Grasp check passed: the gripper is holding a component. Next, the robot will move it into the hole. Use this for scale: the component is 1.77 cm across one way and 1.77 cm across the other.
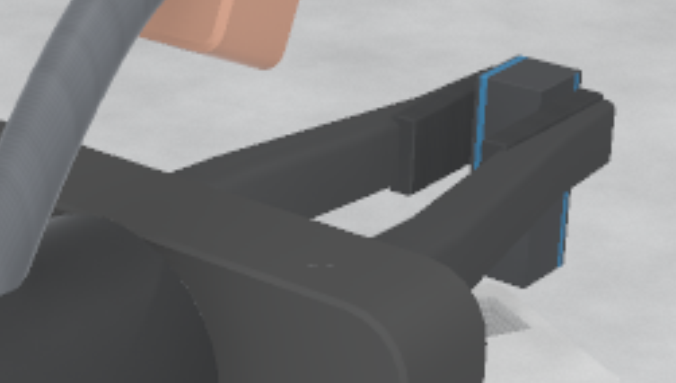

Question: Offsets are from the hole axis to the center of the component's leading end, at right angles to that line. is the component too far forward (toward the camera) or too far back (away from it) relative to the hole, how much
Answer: too far back, 14.6 mm
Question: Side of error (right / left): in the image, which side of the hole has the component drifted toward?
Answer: Right
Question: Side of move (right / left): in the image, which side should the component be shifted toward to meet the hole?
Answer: Left
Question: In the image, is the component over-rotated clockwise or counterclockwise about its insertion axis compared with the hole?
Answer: counterclockwise
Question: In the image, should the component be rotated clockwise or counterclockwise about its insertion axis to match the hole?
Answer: clockwise
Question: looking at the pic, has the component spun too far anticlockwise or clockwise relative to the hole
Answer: anticlockwise
